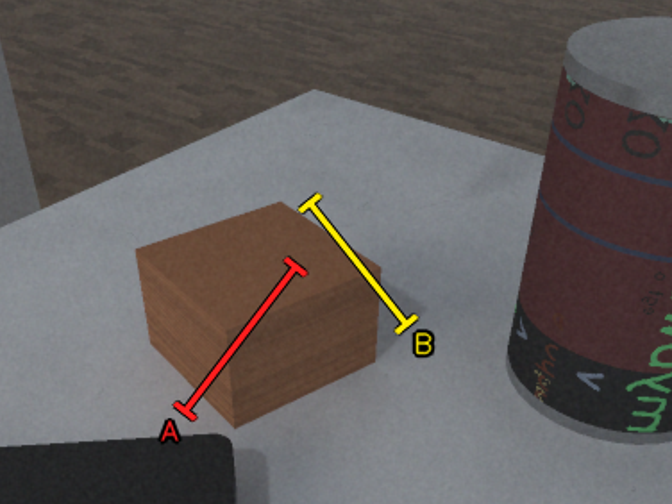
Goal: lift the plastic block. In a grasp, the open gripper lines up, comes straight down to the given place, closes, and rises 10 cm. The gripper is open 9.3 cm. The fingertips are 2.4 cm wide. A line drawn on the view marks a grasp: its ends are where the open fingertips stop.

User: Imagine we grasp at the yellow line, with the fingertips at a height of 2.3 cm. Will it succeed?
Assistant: No.
